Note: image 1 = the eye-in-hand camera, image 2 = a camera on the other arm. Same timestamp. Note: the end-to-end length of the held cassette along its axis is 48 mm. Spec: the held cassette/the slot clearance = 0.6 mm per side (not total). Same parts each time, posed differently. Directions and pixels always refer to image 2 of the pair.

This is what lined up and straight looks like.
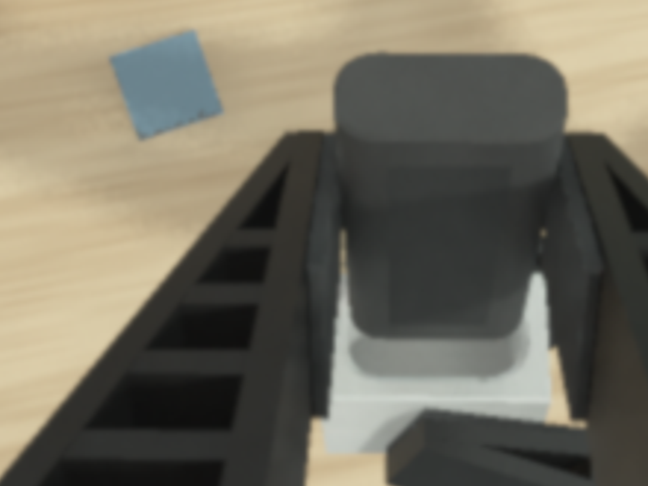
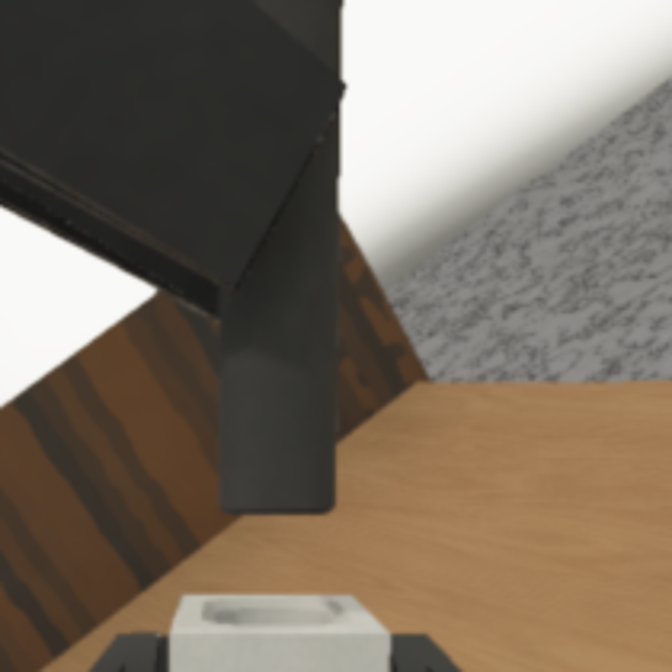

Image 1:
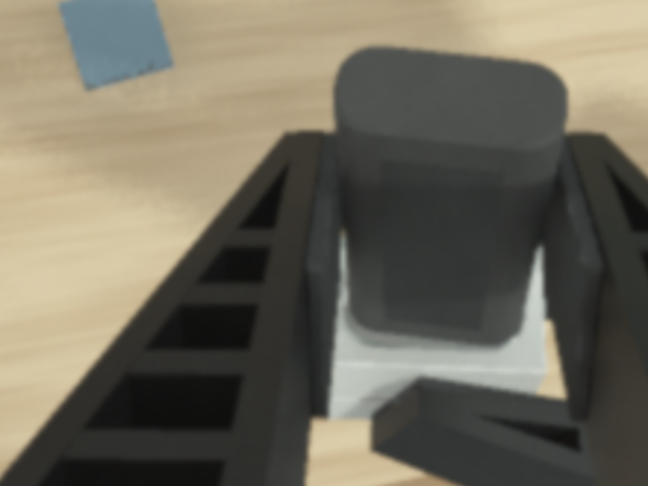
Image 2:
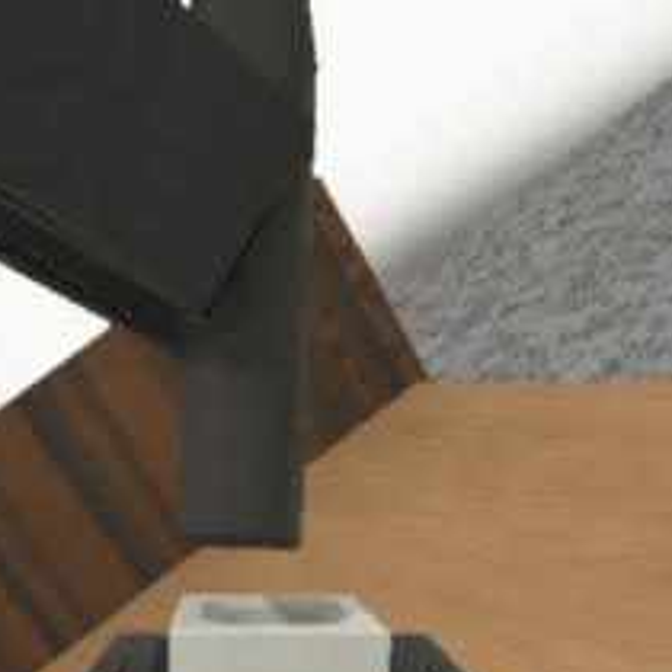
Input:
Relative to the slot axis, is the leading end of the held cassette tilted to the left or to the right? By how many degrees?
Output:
Left, 2 deg

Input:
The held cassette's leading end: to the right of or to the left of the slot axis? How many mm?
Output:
Left, 3.1 mm

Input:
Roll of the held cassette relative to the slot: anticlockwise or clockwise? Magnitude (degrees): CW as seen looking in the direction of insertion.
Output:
Clockwise, 7 deg

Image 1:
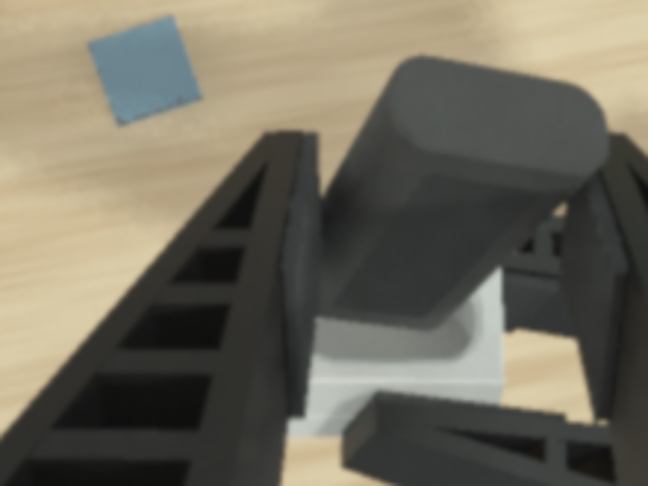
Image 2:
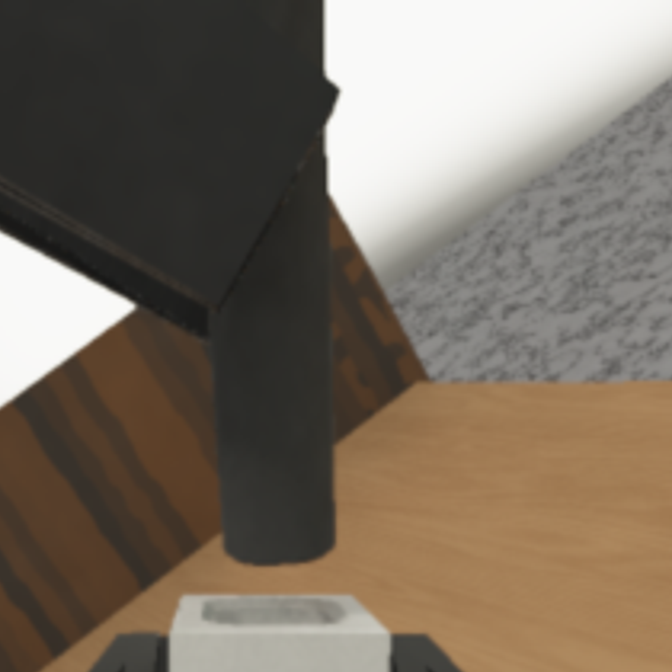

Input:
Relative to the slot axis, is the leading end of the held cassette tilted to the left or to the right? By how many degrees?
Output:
Right, 3 deg

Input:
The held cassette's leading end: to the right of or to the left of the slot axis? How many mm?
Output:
Right, 0.2 mm

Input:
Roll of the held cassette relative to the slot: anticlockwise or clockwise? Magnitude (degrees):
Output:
0 deg

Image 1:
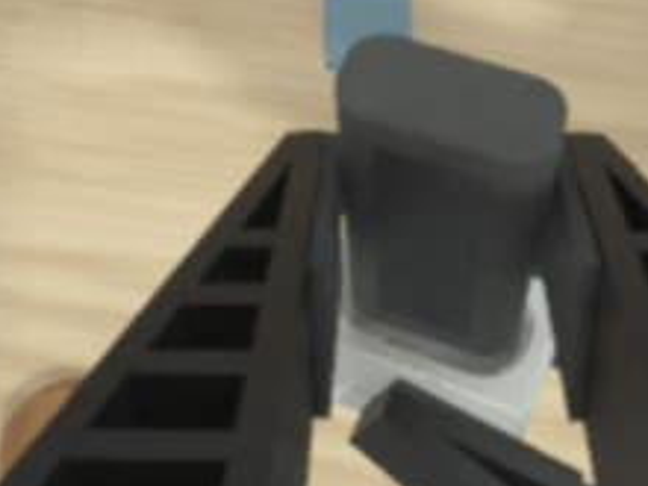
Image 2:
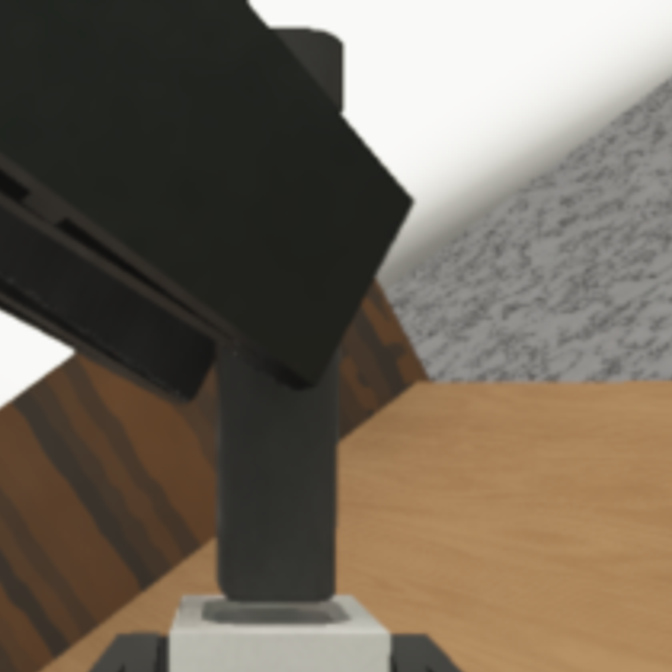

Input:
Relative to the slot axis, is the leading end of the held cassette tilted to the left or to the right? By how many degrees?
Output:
0 deg

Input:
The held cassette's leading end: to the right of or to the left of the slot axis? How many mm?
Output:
Left, 0.1 mm

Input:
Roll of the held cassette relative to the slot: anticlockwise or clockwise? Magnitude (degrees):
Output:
Anticlockwise, 2 deg
